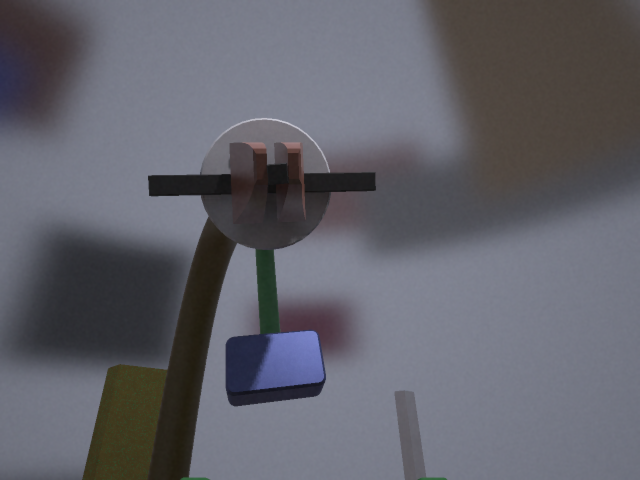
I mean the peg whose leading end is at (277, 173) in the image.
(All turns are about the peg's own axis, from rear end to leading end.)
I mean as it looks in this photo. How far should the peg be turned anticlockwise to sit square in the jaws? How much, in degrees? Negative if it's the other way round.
-5
